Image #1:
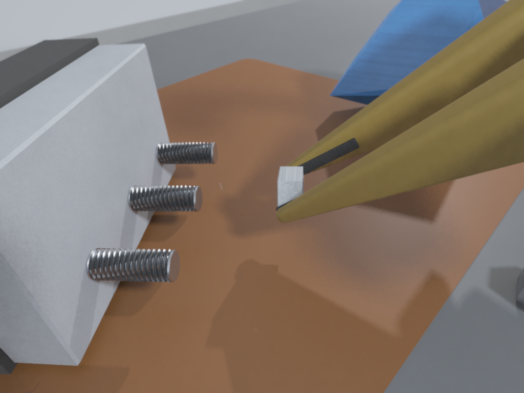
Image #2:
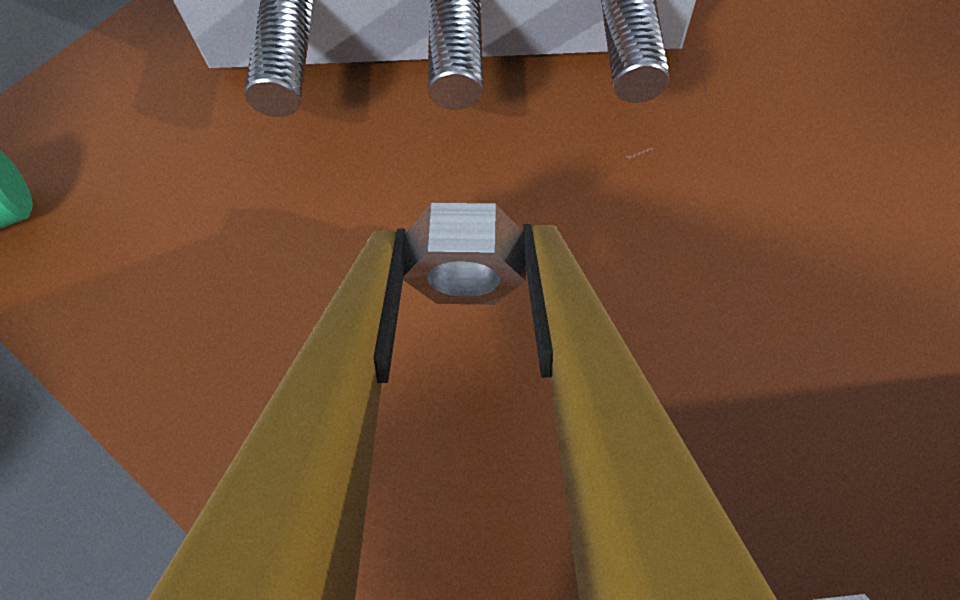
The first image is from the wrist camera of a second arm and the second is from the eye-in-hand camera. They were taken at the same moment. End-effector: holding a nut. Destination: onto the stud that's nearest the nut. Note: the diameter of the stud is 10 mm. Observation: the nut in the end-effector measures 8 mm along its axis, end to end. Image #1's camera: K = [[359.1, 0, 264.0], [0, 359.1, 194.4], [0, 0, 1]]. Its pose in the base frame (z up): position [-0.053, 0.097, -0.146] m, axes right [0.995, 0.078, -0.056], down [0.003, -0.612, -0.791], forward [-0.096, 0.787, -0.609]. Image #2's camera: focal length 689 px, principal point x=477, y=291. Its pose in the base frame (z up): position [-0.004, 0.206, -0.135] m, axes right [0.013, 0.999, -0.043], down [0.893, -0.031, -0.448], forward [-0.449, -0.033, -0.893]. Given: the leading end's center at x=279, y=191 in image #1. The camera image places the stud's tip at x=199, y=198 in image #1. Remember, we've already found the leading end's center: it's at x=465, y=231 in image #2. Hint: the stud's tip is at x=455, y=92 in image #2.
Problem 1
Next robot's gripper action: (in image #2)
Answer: Tilt the nut's back end 2 degrees to the right, pivoting on its leading end. Shift the nut 1.7 mm to the left and 2.0 mm away from the viewer. Then push it straight on.
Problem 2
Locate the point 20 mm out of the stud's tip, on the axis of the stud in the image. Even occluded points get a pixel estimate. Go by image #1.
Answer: x=252, y=198
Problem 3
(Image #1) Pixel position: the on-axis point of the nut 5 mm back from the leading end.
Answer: x=293, y=192
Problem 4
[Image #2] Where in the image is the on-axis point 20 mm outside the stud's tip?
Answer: x=454, y=186
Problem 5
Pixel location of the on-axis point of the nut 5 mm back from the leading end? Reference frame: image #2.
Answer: x=464, y=259
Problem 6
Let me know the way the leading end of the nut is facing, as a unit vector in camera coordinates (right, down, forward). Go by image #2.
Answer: [0.03, -0.88, 0.47]
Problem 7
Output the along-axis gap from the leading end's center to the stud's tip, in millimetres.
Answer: 30.0 mm
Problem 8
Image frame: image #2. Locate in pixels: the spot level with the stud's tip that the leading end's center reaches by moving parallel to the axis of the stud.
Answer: x=464, y=84
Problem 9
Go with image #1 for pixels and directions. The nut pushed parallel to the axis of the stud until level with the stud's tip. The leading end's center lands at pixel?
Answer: x=199, y=191
